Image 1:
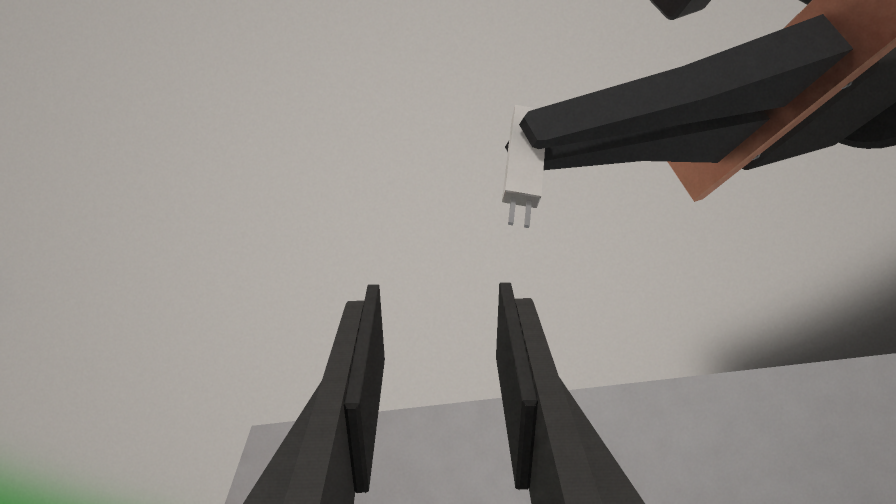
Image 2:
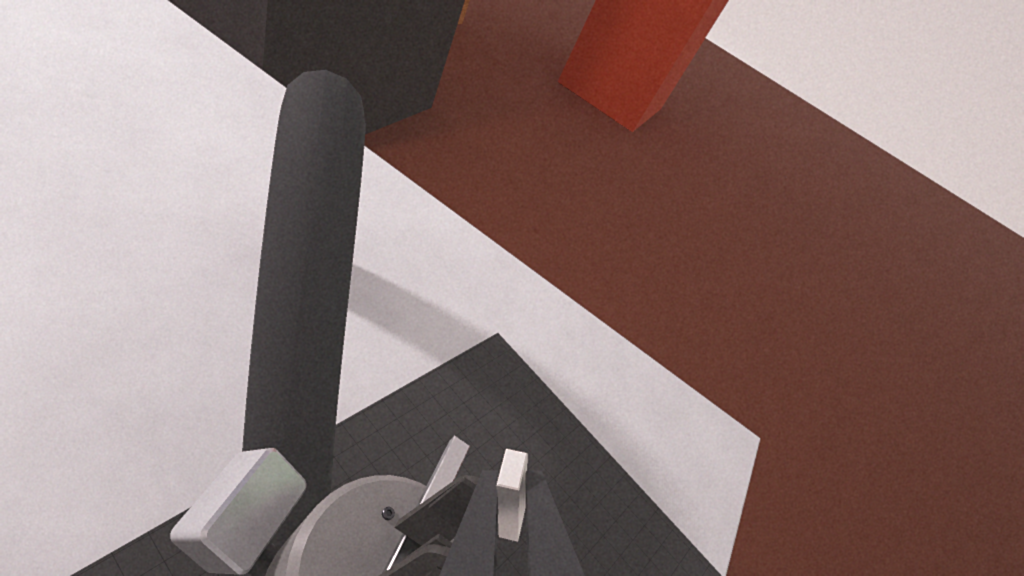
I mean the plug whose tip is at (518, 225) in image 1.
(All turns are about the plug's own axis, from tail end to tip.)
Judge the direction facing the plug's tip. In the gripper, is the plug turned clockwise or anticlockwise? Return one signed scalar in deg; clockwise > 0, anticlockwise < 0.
-13
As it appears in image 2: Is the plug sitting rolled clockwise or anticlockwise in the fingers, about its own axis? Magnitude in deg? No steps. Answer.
clockwise, 13°
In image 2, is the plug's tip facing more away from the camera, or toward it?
away
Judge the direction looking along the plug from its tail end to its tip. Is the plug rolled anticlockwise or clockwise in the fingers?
clockwise
